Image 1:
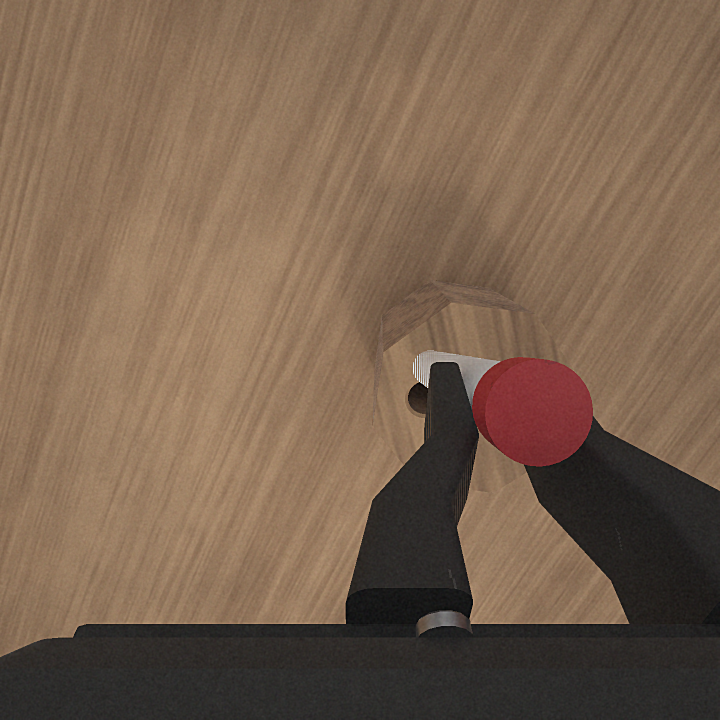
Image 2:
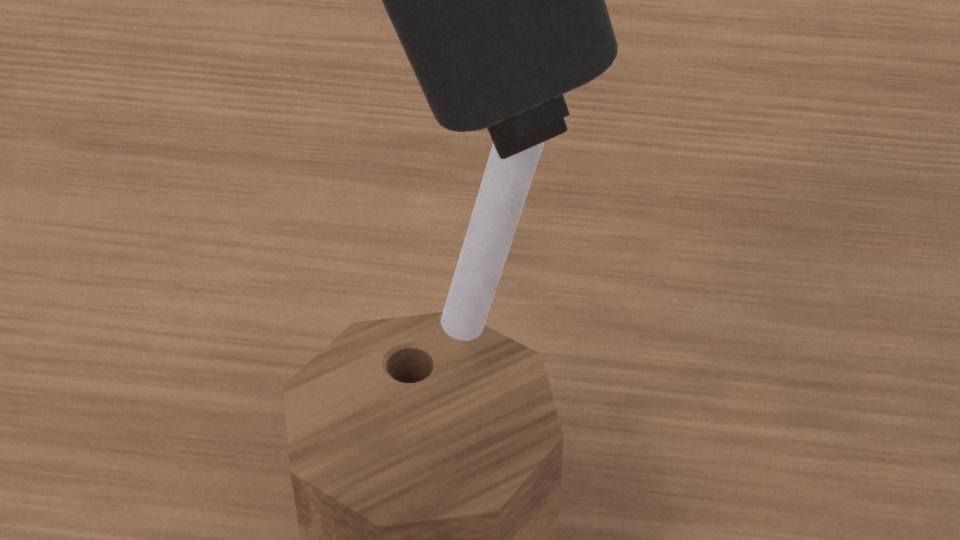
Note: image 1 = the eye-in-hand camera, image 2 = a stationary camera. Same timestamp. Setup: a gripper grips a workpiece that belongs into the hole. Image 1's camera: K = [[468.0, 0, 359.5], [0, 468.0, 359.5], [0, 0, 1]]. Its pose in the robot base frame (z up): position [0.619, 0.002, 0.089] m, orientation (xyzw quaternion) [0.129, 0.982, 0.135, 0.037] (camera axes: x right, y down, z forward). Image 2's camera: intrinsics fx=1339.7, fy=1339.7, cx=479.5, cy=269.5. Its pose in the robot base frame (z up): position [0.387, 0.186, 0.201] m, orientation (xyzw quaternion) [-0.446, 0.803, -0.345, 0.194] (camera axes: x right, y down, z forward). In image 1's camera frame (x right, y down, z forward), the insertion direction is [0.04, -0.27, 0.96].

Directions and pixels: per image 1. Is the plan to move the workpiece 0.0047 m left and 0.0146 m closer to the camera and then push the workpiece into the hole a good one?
No. That move goes the wrong way. Swing the workpiece's back end 6° left and 12° farther from the camera, pivoting on its leading end. Shift the workpiece 0.0047 m left and 0.0146 m farther from the camera. Then guide it straight in.
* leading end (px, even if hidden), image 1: (429,367)
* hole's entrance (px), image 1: (425,398)
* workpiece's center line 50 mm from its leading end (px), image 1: (460,380)
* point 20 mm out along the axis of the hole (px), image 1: (431,419)
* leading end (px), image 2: (461,326)
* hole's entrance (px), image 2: (409,362)
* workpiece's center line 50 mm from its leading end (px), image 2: (503,190)
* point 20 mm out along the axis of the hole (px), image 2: (407,312)
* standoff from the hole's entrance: 0.0098 m
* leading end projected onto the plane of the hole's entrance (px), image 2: (461,350)
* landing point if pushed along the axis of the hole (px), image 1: (426,360)
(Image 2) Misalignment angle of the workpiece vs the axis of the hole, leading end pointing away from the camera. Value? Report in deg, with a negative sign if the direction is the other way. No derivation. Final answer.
-1
